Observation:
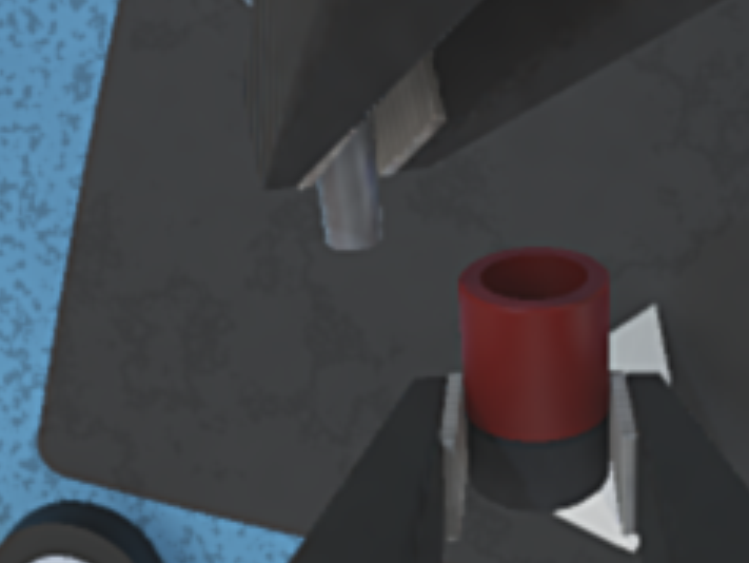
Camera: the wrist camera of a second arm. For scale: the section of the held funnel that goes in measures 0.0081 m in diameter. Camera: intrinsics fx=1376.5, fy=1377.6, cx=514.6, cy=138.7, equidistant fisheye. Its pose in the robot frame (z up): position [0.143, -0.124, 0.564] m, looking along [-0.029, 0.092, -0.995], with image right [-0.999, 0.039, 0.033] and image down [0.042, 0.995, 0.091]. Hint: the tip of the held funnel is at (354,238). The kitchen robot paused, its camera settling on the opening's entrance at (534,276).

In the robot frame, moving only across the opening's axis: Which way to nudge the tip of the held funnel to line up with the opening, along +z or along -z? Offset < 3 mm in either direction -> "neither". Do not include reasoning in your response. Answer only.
neither
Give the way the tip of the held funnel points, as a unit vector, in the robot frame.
[-0.04, 0.97, -0.25]
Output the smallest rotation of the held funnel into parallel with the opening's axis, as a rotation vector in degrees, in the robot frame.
[1, 0, -2]
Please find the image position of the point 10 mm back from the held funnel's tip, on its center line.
(345,158)
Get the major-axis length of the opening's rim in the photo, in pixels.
109 px
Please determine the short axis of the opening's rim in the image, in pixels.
46 px
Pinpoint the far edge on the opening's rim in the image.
(529,254)
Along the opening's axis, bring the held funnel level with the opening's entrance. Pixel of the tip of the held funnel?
(357,276)
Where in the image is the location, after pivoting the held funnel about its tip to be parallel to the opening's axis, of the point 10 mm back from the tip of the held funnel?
(348,158)
